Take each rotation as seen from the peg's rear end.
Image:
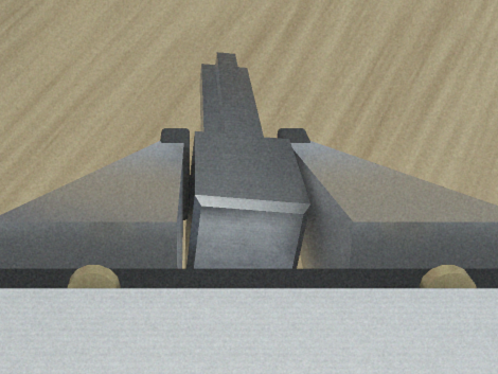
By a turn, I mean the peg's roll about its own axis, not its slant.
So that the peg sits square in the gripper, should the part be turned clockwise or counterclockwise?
counterclockwise
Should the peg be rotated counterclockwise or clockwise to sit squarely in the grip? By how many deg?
6° counterclockwise
